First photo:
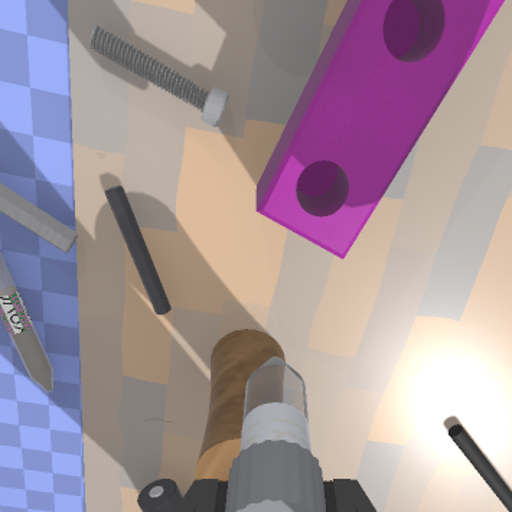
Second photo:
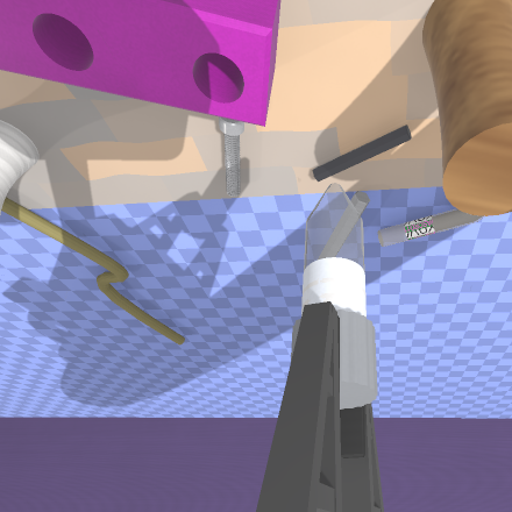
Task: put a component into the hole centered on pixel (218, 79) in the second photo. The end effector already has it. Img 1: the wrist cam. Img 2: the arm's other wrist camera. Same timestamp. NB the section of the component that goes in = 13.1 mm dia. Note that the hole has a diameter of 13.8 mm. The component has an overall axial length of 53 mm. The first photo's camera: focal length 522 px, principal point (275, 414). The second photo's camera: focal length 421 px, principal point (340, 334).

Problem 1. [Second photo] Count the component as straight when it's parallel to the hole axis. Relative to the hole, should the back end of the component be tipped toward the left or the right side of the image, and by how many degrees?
Toward the left side, 2 degrees
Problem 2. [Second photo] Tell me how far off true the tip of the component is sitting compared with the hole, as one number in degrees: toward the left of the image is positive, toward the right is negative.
2°
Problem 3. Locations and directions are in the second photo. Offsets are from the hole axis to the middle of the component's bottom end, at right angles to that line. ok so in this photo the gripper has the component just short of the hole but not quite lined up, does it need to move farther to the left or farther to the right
farther to the left
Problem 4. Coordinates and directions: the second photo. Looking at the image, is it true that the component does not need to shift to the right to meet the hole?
Yes
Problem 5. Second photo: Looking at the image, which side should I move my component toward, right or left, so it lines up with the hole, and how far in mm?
Left, 32.9 mm
